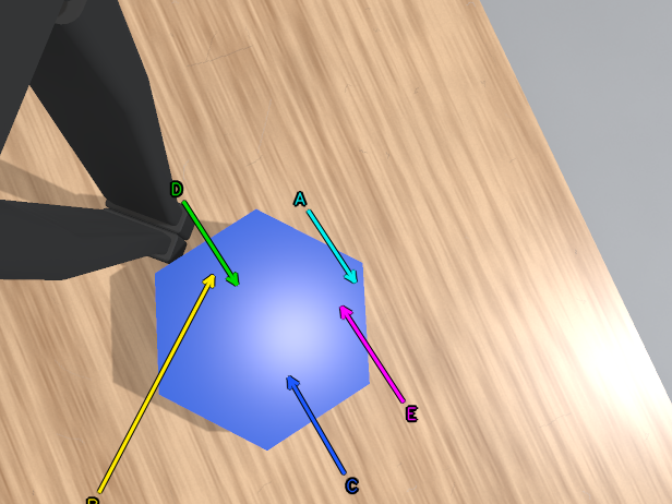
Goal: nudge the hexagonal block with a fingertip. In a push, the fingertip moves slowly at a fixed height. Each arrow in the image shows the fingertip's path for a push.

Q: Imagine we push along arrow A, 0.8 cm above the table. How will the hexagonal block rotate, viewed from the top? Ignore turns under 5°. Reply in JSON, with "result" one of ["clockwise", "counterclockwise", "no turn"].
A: {"result": "clockwise"}
